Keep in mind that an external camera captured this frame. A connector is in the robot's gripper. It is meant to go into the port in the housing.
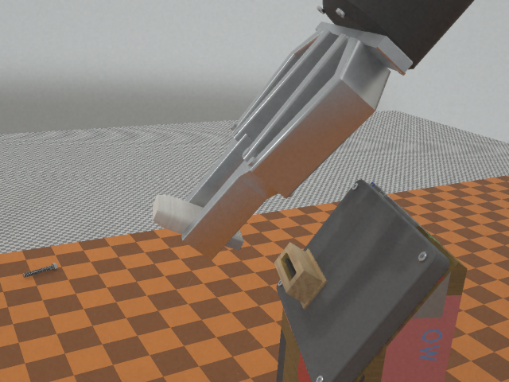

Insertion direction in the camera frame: [0.80, 0.51, 0.32]
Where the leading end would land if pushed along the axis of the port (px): (288, 266)
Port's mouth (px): (288, 266)
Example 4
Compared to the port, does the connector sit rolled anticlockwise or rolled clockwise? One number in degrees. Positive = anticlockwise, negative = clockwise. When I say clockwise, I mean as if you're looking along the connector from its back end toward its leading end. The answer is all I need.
0
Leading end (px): (238, 236)
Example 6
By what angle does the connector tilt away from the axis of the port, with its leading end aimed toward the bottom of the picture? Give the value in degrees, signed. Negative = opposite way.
-11
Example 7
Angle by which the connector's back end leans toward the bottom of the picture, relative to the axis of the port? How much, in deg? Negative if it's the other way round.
11
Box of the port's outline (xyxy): [280, 251, 296, 282]
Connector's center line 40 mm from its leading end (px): (167, 211)
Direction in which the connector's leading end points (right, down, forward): [0.90, 0.34, 0.28]
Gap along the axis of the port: 33.6 mm
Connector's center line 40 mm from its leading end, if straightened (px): (174, 197)
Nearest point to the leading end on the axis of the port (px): (238, 236)
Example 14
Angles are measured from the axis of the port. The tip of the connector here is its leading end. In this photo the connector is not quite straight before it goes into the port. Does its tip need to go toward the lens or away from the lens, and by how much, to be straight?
Away from the lens, 3°
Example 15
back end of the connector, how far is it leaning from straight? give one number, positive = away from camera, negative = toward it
+3°
